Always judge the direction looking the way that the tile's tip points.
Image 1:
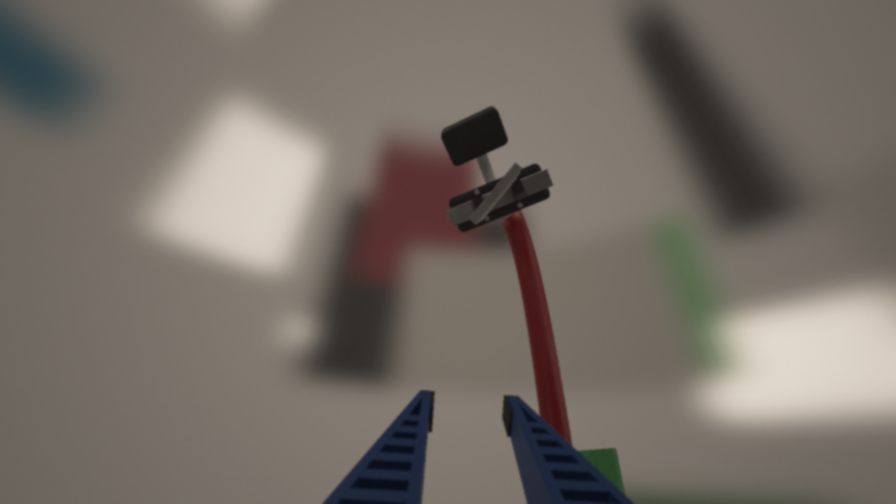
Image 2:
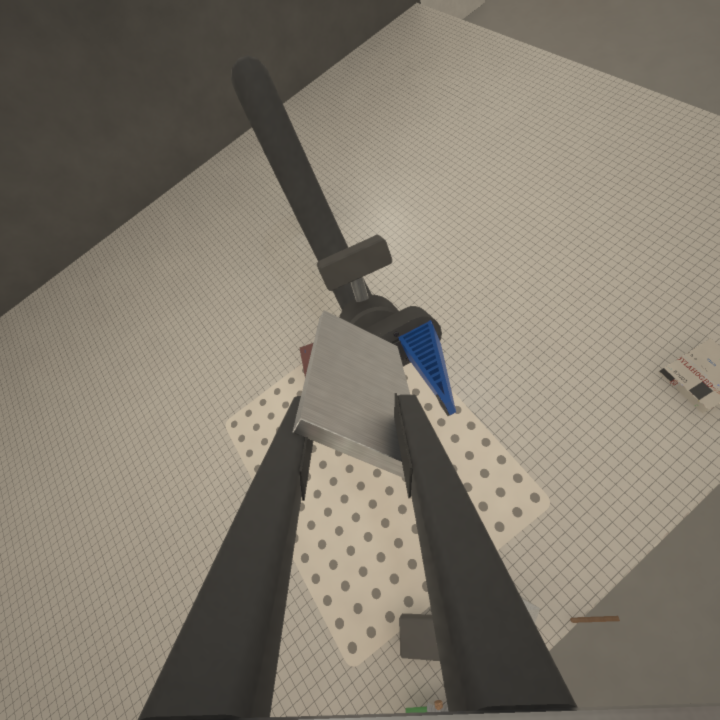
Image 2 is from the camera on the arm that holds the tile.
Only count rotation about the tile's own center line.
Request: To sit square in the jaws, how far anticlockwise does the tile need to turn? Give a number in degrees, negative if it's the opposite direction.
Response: 29
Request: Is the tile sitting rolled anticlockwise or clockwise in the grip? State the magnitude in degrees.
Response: 29° clockwise
